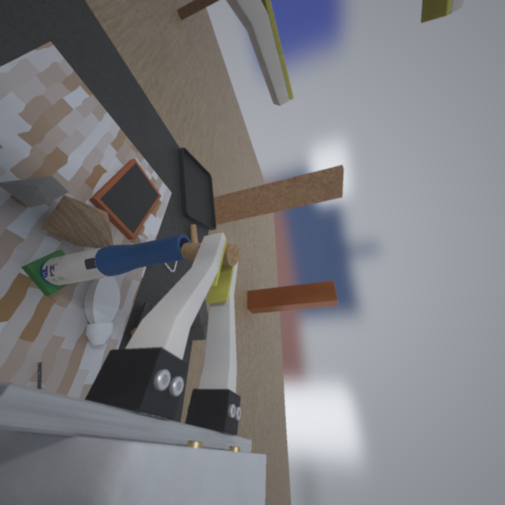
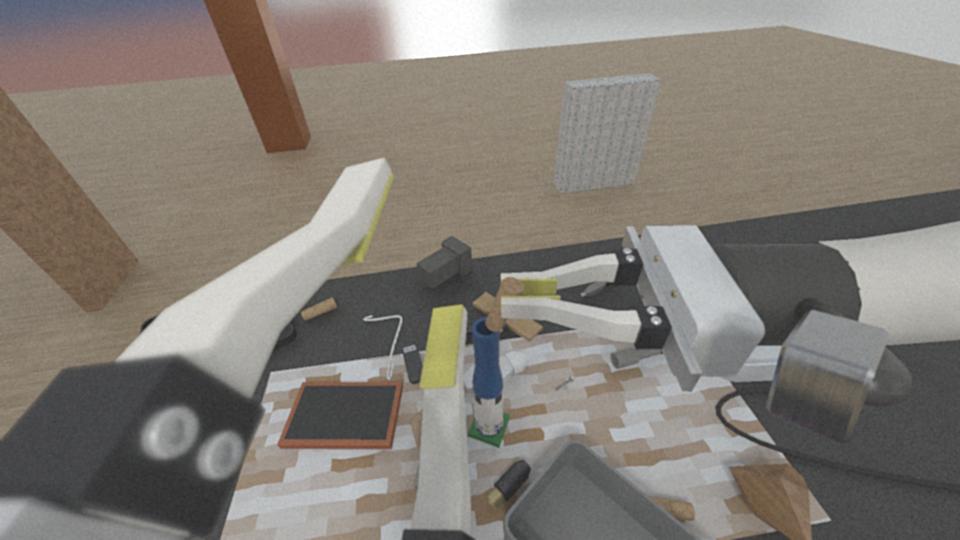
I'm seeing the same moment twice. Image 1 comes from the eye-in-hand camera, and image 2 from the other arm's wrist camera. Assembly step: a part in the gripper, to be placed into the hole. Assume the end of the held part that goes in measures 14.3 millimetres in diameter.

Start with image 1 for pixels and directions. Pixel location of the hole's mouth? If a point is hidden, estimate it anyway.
(185, 246)

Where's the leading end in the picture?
(187, 251)

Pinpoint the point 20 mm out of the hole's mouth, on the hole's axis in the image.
(207, 242)

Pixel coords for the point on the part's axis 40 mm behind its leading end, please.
(230, 254)

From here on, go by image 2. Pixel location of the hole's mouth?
(485, 327)

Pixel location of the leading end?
(493, 324)

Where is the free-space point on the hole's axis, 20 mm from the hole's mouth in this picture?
(485, 309)

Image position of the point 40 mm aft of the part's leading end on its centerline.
(511, 287)

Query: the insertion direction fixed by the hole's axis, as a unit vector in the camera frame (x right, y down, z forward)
[0.04, 0.76, 0.65]

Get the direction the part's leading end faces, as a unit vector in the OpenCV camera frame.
[-0.27, 0.72, 0.64]

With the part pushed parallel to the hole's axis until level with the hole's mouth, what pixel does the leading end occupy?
(493, 327)

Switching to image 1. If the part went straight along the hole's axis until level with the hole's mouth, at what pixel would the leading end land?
(182, 251)

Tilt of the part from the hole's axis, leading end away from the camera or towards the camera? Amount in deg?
away, 14°

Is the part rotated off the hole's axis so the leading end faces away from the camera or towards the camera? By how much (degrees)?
away, 14°

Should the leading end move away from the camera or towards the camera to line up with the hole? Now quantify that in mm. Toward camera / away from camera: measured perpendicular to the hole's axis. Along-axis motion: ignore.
away, 4.8 mm

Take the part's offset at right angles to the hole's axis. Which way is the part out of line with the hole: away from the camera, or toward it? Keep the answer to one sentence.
It is out of line toward the camera.

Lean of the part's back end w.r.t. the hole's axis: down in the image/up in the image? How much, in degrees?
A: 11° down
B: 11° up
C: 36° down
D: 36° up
A

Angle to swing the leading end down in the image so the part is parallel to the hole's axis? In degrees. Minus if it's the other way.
11
